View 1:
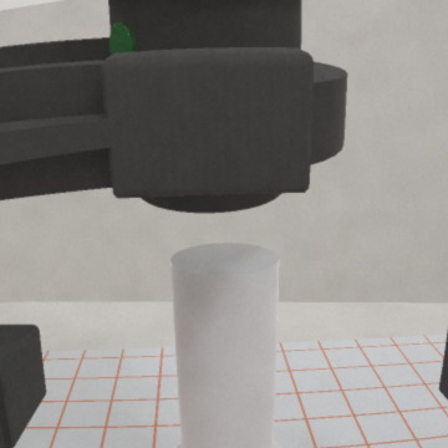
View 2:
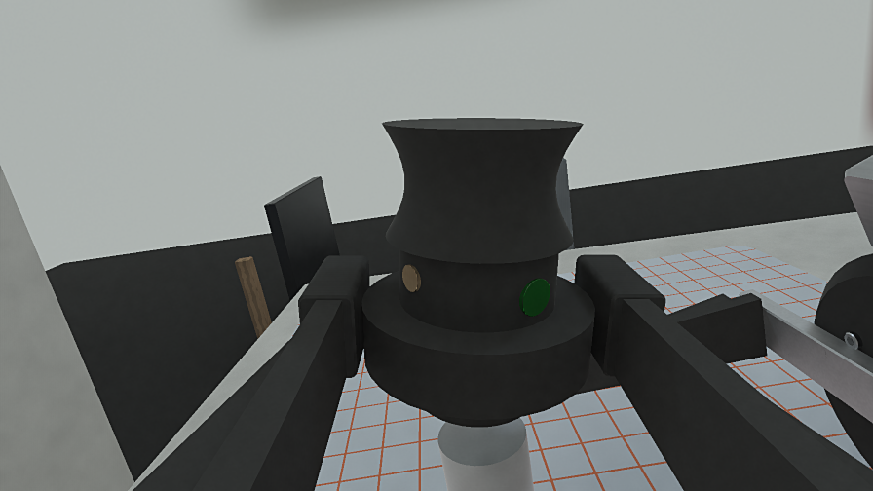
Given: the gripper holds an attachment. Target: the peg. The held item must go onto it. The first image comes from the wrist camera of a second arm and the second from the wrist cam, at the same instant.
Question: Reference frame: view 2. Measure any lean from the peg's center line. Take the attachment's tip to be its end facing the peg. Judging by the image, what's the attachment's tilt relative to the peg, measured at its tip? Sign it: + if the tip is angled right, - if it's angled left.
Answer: -9°

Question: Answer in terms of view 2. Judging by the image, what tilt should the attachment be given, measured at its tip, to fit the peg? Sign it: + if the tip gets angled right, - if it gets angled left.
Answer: 9°

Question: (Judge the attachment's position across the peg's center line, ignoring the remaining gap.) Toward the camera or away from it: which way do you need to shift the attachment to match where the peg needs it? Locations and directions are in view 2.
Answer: Away

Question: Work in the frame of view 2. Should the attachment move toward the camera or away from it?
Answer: away
